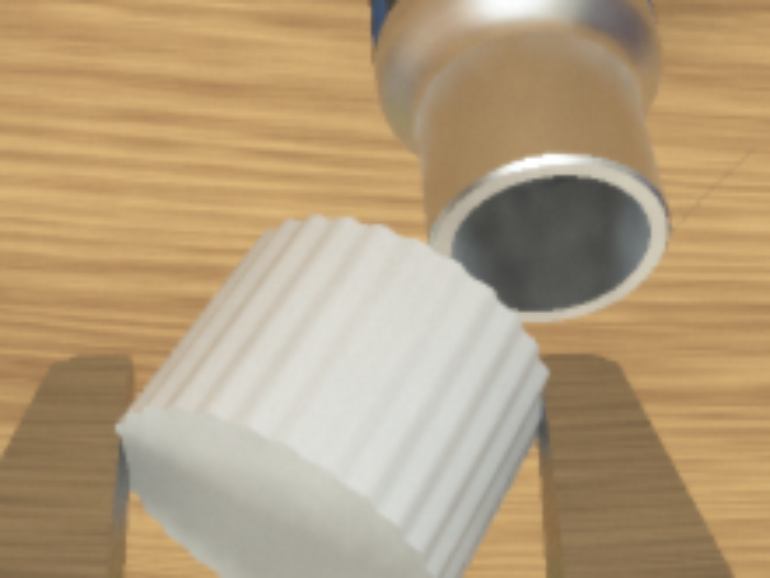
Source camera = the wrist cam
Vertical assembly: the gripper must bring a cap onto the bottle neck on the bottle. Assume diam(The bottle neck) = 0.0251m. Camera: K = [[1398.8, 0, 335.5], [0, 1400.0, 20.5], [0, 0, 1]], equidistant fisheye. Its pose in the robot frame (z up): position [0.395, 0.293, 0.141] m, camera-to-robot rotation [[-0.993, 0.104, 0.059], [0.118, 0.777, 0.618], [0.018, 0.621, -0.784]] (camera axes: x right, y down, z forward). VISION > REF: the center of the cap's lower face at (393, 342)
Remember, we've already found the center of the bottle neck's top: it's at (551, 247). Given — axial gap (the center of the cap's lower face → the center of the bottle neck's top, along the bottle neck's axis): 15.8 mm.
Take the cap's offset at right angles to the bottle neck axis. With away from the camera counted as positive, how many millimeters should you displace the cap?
7.6 mm
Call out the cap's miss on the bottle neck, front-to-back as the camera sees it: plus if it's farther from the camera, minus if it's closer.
-7.6 mm
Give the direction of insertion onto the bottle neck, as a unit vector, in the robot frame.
[0.00, 0.00, -1.00]
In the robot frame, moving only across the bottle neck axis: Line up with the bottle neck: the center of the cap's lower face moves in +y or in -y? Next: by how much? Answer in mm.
+y, 7.1 mm
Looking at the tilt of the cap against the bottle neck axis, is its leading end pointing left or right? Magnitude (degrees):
Right, 29.2°
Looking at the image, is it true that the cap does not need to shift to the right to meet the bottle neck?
No
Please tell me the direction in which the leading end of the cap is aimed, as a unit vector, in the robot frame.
[-0.49, 0.02, -0.87]
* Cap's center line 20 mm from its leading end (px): (283, 512)
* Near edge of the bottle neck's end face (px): (546, 164)
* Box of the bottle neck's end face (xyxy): [433, 162, 667, 322]
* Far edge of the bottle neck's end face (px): (555, 320)
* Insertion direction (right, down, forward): [-0.02, -0.62, 0.78]
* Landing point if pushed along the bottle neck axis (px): (385, 216)
